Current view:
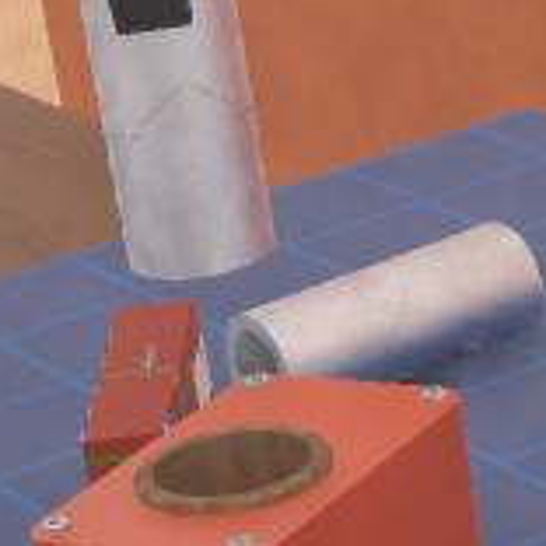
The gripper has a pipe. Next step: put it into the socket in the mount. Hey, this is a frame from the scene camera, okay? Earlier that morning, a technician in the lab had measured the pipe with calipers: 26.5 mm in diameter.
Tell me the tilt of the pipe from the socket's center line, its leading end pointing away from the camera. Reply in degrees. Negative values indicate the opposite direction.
0

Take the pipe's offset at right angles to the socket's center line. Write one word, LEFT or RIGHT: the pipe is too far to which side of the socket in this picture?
RIGHT

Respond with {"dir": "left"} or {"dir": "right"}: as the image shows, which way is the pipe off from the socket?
{"dir": "right"}

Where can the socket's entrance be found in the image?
(232, 463)

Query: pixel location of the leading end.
(202, 252)

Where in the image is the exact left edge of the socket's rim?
(151, 476)

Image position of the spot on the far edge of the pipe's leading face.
(198, 229)

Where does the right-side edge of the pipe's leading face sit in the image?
(275, 240)

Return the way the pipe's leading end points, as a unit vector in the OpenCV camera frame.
[0.13, 0.87, 0.47]

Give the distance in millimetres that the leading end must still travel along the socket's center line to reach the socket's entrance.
39 mm

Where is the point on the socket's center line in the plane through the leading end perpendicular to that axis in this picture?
(195, 259)

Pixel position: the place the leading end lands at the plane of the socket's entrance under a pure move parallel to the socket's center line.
(238, 455)

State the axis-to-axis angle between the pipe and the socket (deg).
0
